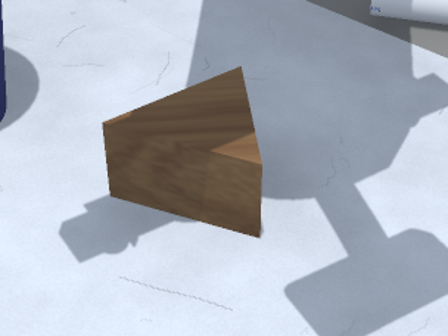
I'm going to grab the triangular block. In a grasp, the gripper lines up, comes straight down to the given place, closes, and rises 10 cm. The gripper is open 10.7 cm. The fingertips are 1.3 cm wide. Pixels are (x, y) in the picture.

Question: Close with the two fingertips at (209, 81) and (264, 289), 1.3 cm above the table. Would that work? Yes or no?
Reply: Yes
